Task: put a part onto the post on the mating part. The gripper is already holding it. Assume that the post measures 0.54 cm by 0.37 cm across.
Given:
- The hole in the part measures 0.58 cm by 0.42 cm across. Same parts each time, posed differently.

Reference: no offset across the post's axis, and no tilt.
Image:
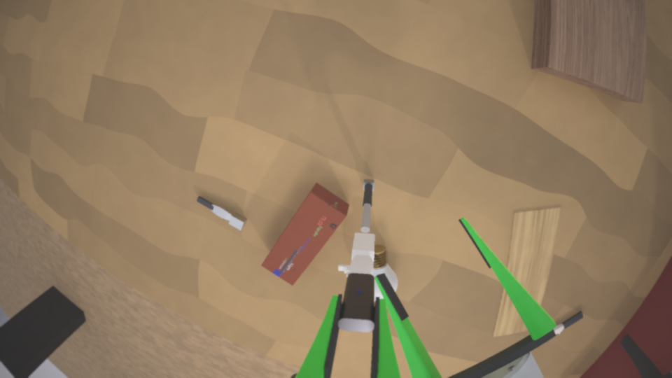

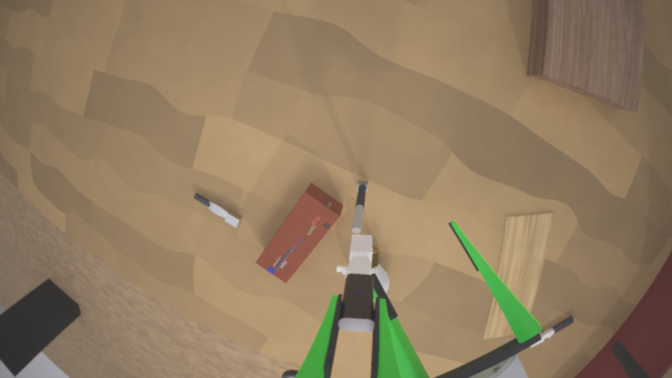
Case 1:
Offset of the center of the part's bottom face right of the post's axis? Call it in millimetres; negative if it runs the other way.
4

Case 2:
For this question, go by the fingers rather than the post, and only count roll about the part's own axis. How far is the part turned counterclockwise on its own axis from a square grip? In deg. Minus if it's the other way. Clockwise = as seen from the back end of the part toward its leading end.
0

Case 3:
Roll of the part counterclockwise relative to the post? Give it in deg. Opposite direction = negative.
1

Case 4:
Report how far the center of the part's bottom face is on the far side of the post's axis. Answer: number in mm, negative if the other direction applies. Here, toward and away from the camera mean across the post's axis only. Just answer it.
-2
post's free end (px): (356, 230)
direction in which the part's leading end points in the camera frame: [0.10, -0.29, 0.95]

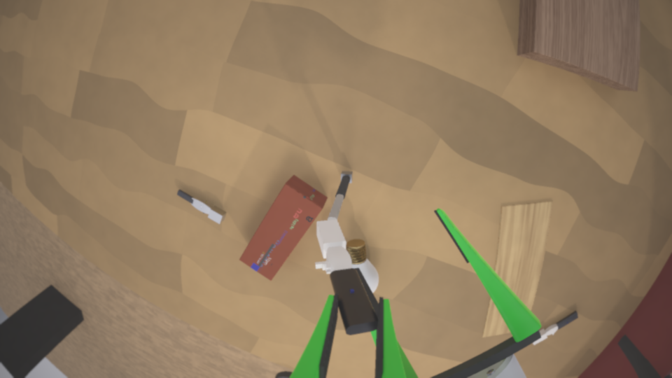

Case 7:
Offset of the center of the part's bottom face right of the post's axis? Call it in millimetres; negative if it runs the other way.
-1

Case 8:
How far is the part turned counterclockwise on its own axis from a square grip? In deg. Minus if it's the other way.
-2

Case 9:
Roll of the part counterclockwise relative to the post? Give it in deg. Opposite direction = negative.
0
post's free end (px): (332, 220)
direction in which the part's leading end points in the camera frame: [-0.22, -0.45, 0.87]

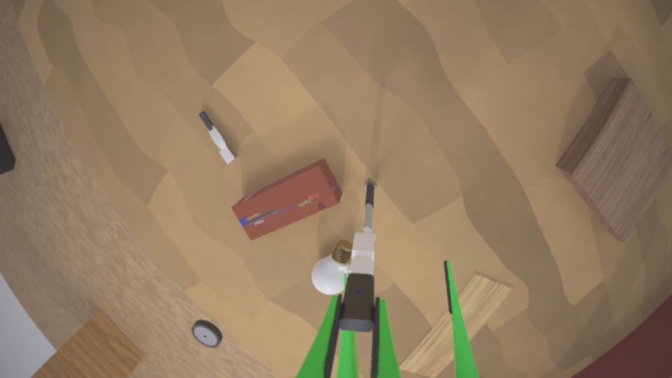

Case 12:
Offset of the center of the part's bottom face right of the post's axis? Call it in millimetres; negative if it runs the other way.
-2

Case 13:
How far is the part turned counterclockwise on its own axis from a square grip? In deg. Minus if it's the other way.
0

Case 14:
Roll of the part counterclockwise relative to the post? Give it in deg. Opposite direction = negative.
30

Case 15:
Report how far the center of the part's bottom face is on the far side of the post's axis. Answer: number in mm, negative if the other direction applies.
-1
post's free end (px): (367, 230)
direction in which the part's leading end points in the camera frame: [0.12, -0.30, 0.94]

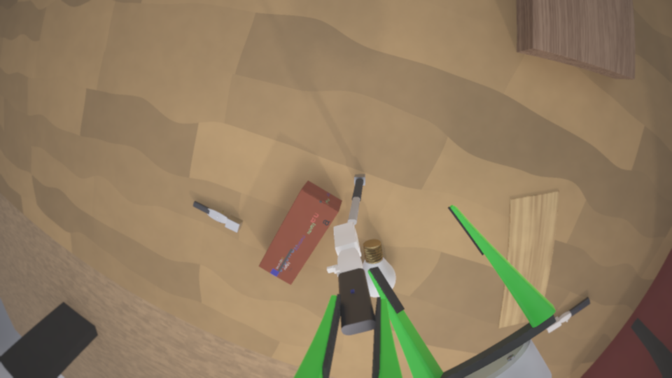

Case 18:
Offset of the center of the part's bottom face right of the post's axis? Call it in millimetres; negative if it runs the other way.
-3

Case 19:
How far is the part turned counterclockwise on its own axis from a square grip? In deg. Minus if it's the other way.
17

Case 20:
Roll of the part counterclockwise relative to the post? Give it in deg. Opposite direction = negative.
14

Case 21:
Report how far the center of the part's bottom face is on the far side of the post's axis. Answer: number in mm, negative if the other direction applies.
-1
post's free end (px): (352, 222)
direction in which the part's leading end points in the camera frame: [-0.05, -0.41, 0.91]

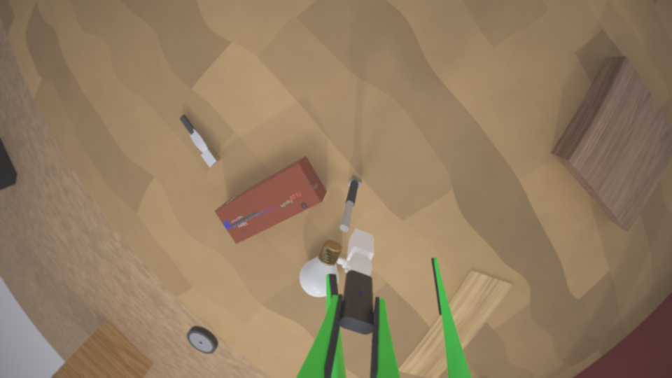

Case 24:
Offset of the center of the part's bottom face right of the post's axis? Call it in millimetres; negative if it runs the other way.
10

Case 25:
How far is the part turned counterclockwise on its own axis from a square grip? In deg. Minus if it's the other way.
-20

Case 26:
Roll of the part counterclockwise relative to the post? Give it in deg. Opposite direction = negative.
7

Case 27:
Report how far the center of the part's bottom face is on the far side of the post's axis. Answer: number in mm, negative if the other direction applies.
2
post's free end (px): (344, 228)
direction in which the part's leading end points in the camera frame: [0.09, -0.33, 0.94]

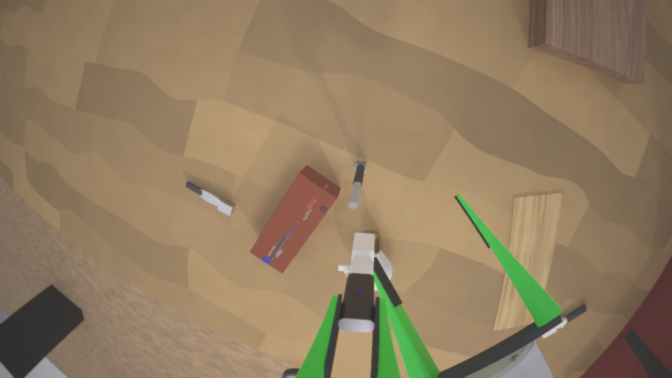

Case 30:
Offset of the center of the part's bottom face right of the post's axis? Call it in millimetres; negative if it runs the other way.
9

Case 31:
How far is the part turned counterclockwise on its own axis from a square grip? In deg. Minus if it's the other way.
0

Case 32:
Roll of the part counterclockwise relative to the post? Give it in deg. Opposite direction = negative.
0

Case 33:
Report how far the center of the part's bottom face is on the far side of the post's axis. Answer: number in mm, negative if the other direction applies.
17
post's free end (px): (353, 205)
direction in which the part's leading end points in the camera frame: [0.12, -0.30, 0.94]
